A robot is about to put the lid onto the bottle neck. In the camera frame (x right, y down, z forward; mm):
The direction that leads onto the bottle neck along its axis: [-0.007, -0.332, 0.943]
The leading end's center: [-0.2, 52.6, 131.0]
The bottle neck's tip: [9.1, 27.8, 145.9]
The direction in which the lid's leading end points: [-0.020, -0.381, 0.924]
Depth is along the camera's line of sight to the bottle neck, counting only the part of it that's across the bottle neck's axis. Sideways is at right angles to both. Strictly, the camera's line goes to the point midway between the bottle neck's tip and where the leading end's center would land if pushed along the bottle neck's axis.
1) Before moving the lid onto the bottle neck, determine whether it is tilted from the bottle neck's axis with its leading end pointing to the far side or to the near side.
Near side
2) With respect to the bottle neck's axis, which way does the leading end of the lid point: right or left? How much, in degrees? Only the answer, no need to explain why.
Left, 1°
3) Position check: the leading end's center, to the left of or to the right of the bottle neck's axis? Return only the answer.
Left
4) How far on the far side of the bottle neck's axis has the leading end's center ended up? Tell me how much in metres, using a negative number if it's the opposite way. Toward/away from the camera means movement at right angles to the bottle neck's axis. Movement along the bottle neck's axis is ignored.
+0.0178
